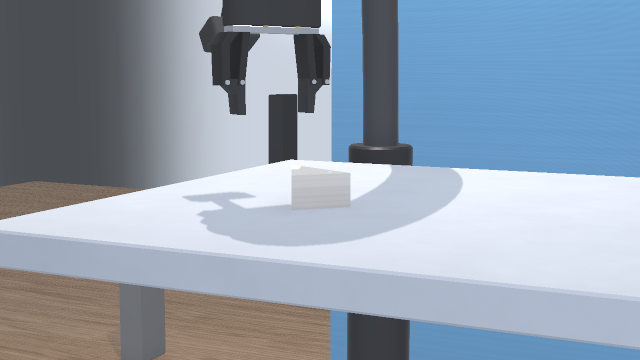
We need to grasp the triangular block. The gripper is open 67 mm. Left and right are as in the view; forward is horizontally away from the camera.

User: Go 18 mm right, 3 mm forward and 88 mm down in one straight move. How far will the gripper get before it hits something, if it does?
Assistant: About 85 mm
